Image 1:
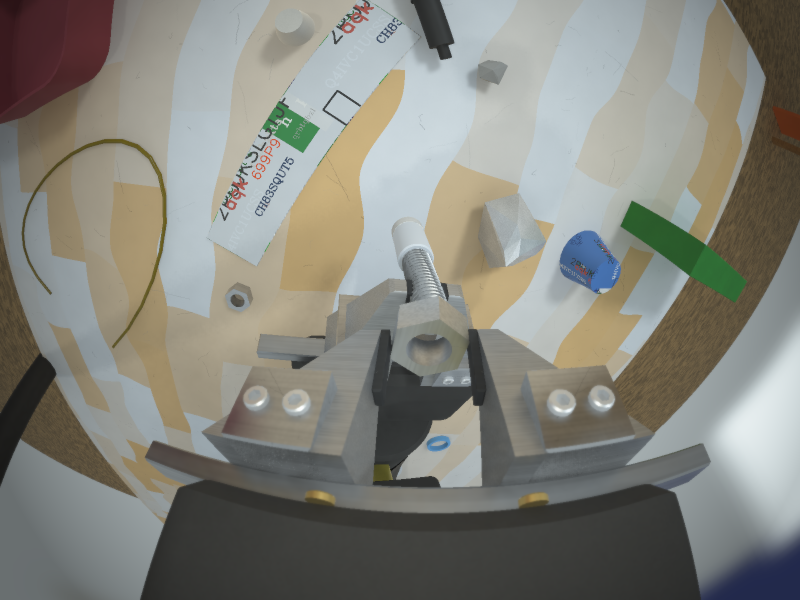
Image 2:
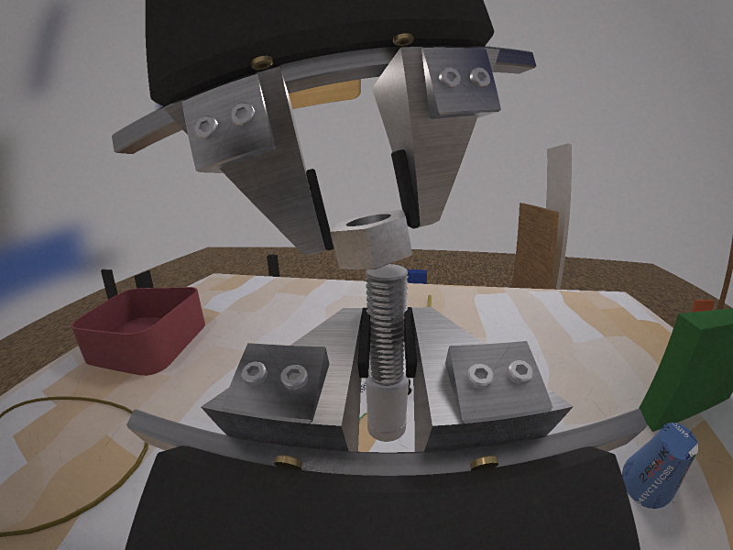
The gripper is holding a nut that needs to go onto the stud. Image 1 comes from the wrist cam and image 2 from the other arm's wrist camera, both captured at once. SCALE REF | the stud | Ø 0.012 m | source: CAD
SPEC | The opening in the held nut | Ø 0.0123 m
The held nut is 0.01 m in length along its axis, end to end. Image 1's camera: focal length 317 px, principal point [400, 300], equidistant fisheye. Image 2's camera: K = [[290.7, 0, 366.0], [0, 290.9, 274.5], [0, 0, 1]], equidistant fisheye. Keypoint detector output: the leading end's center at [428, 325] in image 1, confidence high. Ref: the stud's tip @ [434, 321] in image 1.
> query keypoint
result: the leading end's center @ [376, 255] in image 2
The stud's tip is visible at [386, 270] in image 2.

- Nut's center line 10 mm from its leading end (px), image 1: [429, 349]
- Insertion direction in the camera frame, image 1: [-0.11, -0.61, 0.79]
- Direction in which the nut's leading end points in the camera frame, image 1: [0.07, -0.59, 0.80]
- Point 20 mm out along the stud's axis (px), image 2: [385, 196]
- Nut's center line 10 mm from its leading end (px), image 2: [368, 220]
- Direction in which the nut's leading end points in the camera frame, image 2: [0.21, 0.91, 0.35]
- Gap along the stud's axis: 3.7 mm
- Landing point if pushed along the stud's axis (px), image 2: [376, 268]
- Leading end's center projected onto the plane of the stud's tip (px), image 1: [426, 317]
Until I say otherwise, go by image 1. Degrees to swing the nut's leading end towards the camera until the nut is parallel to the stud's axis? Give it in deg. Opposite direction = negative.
4
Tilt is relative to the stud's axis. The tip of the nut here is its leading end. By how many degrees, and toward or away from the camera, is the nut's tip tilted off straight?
4 degrees, away from the camera.
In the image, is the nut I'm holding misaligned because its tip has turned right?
Yes
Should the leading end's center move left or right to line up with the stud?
Right
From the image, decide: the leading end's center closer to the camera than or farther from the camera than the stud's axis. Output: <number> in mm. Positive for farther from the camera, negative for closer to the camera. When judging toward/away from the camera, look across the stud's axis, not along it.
-2.7
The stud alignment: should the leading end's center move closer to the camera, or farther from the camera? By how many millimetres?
Farther, 2.7 mm
